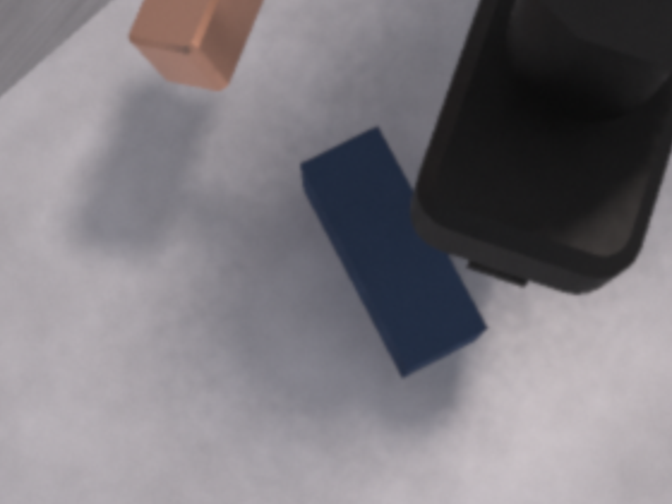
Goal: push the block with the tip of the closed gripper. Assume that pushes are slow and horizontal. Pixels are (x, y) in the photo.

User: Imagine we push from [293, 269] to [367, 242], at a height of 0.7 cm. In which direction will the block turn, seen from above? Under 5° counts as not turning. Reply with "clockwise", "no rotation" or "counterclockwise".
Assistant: clockwise
